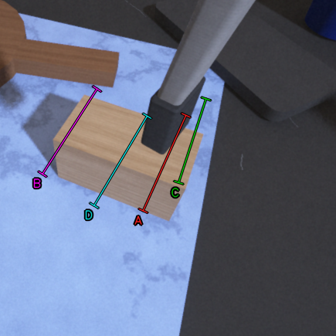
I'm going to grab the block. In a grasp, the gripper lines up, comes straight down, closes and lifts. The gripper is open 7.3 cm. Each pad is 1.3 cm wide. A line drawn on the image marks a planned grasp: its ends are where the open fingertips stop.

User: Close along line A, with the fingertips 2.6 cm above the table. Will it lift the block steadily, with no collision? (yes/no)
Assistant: yes
